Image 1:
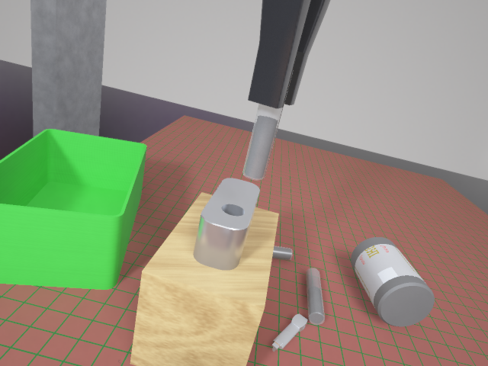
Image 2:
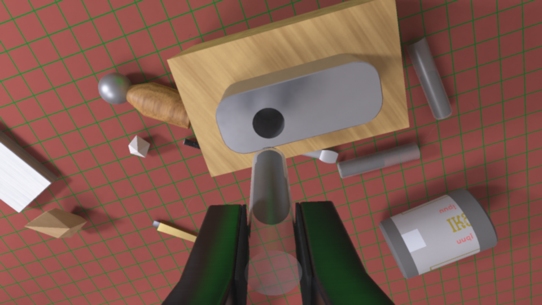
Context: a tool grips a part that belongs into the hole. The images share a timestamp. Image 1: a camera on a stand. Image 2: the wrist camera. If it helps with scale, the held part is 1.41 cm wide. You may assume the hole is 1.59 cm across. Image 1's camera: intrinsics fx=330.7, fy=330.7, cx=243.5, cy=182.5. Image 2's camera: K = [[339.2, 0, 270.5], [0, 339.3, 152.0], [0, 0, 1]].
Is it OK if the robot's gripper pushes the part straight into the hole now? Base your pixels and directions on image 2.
Not yet. Move the part 7.8 mm toward the camera. Then guide it straight in.

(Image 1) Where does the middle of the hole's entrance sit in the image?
(233, 209)

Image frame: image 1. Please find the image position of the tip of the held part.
(253, 176)

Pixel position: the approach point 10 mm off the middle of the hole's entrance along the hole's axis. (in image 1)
(236, 196)

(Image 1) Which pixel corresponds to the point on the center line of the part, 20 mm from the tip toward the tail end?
(260, 146)

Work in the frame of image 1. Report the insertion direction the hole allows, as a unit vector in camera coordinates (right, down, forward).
[-0.22, 0.90, 0.38]

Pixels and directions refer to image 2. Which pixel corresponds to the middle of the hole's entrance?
(268, 123)

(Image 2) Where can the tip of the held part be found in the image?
(269, 161)

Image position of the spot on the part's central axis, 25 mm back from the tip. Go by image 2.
(270, 190)

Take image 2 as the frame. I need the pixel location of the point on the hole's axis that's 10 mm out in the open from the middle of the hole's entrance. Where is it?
(268, 130)

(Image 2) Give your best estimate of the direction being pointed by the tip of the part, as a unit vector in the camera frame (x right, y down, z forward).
[-0.02, -0.39, 0.92]

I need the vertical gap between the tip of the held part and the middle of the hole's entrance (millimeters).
27.5

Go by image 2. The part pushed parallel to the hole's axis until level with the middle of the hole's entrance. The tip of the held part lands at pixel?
(268, 138)

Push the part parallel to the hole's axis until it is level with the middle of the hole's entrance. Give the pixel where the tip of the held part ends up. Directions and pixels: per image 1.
(243, 214)
